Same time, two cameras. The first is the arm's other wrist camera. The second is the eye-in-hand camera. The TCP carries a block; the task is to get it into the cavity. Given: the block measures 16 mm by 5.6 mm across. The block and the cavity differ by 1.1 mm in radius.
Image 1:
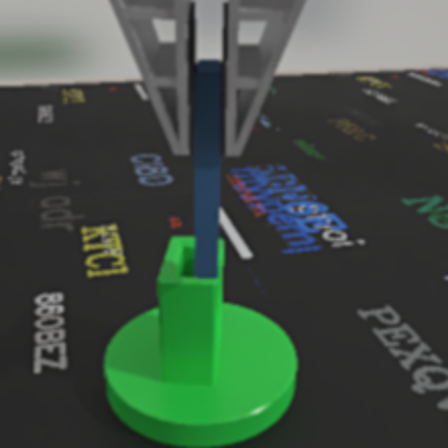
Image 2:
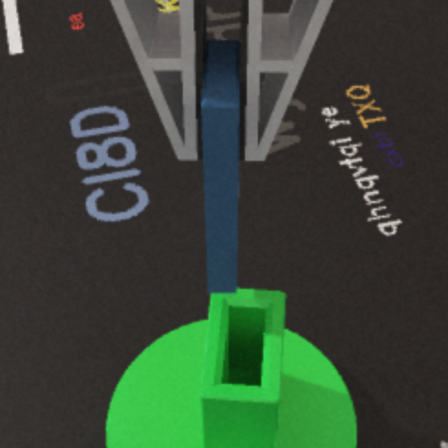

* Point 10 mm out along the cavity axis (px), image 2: [245, 312]
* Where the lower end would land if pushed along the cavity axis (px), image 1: [207, 285]
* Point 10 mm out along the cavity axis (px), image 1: [192, 225]
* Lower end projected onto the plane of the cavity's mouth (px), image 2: [223, 282]
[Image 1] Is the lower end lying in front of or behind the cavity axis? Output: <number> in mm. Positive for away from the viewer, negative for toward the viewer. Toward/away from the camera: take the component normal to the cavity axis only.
-14.5
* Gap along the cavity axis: 6.6 mm
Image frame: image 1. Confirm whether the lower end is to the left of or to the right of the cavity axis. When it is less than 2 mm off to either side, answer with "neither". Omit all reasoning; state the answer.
Right
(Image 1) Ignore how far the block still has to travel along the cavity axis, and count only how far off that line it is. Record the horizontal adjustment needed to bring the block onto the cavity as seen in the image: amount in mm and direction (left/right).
4.0 mm left
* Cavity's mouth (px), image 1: [192, 258]
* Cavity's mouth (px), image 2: [244, 340]
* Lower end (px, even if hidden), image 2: [223, 262]
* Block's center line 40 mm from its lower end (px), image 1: [208, 105]
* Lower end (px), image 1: [207, 263]
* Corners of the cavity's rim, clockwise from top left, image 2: [229, 301], [266, 304], [261, 383], [221, 380]
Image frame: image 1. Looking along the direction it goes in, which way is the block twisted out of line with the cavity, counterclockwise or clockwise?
It's twisted 4° counterclockwise out of line.
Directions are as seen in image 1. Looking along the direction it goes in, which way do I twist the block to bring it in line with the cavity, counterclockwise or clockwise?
Twist it 4° clockwise.
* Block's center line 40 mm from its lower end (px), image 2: [222, 112]
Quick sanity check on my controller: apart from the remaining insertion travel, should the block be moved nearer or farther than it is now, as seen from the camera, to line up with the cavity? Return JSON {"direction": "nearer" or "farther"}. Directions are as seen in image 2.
{"direction": "nearer"}
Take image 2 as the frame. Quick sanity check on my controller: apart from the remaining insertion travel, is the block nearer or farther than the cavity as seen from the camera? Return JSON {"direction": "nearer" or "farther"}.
{"direction": "farther"}
